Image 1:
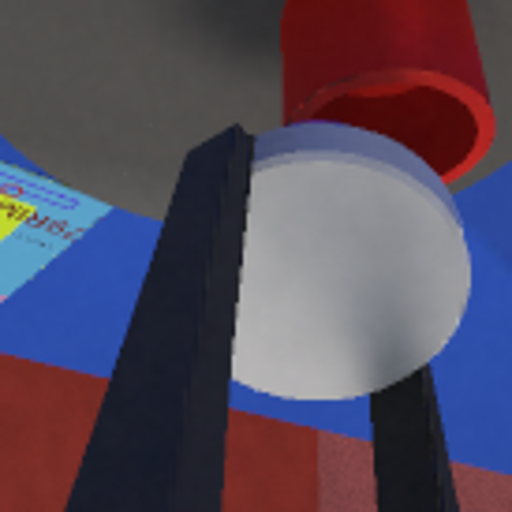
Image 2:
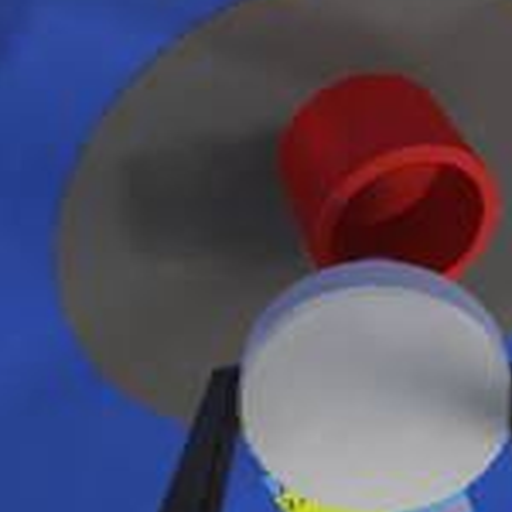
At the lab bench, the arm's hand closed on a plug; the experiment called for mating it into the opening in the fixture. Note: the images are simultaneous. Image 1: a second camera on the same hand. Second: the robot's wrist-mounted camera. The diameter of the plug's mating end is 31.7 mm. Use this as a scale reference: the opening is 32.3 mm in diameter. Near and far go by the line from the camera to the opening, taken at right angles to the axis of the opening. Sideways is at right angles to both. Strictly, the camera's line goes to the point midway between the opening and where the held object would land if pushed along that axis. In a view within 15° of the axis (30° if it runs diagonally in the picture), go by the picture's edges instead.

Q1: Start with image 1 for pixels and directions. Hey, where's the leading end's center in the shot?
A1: (317, 186)
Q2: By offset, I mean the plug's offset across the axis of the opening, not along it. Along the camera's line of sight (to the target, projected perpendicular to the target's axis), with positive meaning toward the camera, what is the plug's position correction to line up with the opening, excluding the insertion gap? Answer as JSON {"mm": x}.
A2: {"mm": -5}
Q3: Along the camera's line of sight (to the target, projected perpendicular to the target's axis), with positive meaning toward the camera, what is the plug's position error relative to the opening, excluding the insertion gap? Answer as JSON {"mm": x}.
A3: {"mm": 5}
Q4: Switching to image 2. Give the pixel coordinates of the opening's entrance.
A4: (408, 229)
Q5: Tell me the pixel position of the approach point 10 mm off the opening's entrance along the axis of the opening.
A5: (427, 264)
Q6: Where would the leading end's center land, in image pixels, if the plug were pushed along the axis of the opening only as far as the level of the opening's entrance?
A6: (356, 277)
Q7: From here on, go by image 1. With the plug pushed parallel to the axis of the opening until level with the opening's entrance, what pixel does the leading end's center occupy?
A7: (315, 130)
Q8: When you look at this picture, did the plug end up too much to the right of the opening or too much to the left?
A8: left
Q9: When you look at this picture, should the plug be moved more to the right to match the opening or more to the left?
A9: right
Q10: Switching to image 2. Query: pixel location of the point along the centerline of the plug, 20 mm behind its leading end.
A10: (375, 395)
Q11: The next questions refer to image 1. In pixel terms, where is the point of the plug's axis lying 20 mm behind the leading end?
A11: (318, 271)
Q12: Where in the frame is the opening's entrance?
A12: (389, 139)
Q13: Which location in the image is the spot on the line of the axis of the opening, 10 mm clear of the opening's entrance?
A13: (395, 188)
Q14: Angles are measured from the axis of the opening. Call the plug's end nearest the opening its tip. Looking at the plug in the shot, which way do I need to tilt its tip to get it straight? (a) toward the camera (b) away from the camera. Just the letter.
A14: a
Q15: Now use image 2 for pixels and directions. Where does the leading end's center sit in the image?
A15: (375, 318)
